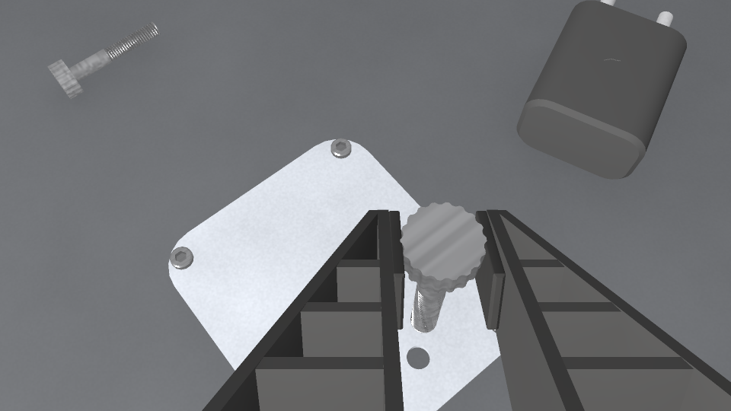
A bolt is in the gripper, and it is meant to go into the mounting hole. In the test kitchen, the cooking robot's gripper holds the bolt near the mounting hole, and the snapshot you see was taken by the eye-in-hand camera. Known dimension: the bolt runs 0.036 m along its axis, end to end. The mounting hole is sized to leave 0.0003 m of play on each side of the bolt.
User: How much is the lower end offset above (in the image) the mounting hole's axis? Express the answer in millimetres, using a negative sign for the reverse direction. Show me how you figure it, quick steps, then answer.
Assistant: Lower end at [423, 320], mounting hole at [418, 357]
Gap along the axis ≈ 38.0 mm
Pushed straight in, it lands at [410, 365]
Its miss has a component of 8.2 px down in the image
Scale that way ≈ 4.2 px/mm
Offset = 8.2 / 4.2 = 2.0 mm
Final answer: -2.0

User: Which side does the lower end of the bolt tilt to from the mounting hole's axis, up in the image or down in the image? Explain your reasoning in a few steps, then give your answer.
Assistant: Lower end at [423, 320]
30 mm back along its center line: [439, 257]
If it were straight, that would be at [439, 263]
The difference has a component of 5.7 px up in the image
At about 6.39 px/mm, that's 5.7 / 6.39 = 0.9 mm
Its rear end leans asin(0.9 / 30) = 2° that way, so its lower end points down in the image
Final answer: Down

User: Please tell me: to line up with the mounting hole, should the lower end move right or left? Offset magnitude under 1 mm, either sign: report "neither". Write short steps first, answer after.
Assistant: Lower end at [423, 320], mounting hole at [418, 357]
Gap along the axis ≈ 38.0 mm
Pushed straight in, it lands at [410, 365]
Its miss has a component of 7.7 px left
Scale that way ≈ 4.19 px/mm
Offset = 7.7 / 4.19 = 1.8 mm
Final answer: Right
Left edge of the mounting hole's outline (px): [406, 357]
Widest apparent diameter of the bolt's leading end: 26 px
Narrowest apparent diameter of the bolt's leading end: 24 px
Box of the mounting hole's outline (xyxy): [406, 345, 430, 369]
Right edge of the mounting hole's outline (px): [430, 357]
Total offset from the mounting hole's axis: 2.7 mm
